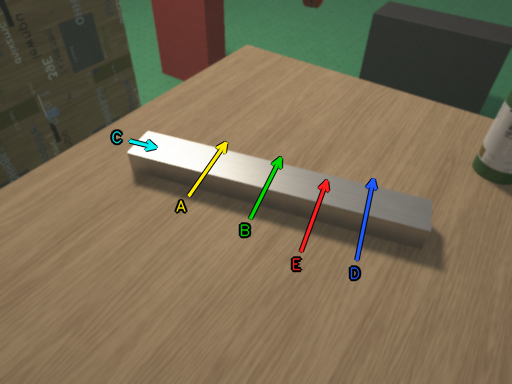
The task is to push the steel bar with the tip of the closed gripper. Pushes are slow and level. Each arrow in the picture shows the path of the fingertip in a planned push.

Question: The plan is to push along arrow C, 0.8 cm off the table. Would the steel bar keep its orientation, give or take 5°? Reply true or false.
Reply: true
